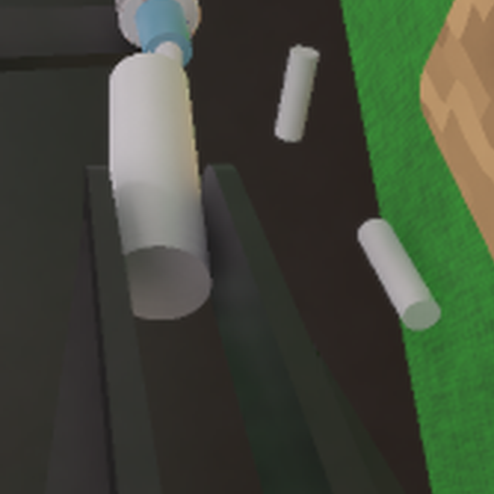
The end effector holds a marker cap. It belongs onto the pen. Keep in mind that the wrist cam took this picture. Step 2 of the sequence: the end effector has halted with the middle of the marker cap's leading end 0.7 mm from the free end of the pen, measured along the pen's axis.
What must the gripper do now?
Tilt the marker cap's tail end 4.3° right, pivoting on its leading end. Shift the marker cap 4.9 mm right. Then guide it straight on.

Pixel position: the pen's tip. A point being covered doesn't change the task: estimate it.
(173,78)

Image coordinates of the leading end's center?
(148,84)

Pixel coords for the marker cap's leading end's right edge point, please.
(187,78)

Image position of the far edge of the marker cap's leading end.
(155,115)

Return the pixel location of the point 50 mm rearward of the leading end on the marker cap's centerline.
(159,283)

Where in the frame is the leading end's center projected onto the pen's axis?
(174,80)

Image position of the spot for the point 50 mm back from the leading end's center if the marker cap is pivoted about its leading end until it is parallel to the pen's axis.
(186,283)

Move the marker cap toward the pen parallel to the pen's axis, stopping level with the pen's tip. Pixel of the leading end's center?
(148,82)
